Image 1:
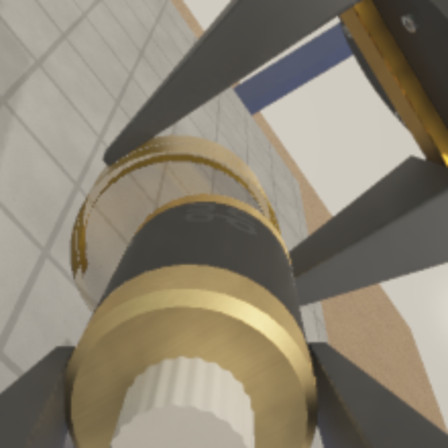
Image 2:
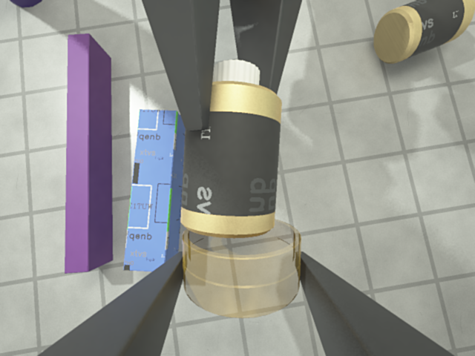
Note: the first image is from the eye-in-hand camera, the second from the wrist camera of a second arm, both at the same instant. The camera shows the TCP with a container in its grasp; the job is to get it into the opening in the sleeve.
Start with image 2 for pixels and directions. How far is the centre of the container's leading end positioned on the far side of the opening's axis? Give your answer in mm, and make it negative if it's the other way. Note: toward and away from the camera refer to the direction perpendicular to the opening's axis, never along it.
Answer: -5
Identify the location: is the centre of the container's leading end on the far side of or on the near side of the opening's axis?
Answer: Near side
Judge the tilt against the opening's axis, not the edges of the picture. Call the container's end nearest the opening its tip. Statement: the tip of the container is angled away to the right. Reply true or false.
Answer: false
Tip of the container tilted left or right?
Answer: Left
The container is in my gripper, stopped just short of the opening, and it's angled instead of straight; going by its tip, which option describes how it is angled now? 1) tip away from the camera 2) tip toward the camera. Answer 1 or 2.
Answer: 2
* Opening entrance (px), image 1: (176,255)
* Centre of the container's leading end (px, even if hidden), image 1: (207,270)
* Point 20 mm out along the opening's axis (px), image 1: (176,288)
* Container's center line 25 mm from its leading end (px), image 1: (201,317)
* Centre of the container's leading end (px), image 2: (227,225)
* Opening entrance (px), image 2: (241,230)
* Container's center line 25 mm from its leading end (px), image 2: (230,170)
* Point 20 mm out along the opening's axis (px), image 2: (241,190)
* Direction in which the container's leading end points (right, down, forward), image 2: [-0.06, 1.00, 0.03]
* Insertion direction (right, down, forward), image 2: [0.00, 0.99, 0.11]
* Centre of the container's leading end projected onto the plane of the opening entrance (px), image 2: (227,234)
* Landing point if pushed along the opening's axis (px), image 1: (206,263)
